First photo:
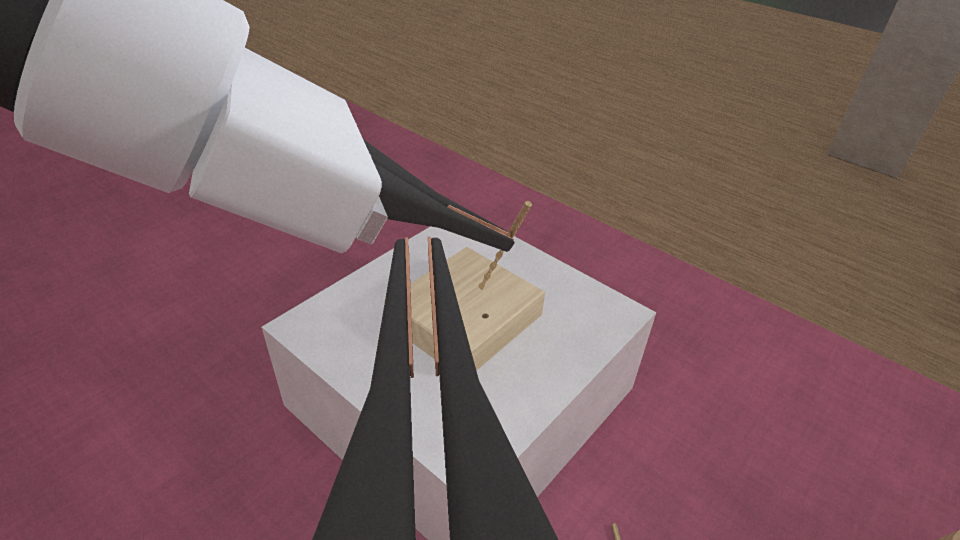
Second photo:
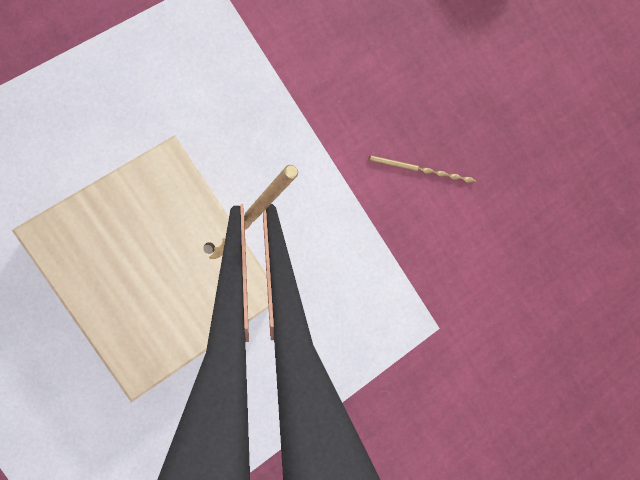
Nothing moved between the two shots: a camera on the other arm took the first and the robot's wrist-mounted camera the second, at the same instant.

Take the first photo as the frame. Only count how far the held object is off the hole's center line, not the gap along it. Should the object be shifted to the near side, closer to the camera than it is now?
No
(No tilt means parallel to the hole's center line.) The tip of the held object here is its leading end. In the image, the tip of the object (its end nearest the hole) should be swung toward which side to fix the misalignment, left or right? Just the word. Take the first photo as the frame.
right
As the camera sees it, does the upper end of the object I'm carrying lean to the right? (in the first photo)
Yes
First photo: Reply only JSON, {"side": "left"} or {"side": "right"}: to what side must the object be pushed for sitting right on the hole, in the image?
{"side": "right"}
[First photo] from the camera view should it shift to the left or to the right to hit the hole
to the right
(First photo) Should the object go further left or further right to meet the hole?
right
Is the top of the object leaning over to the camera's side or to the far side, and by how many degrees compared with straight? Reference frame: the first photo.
To the camera's side, 8 degrees.
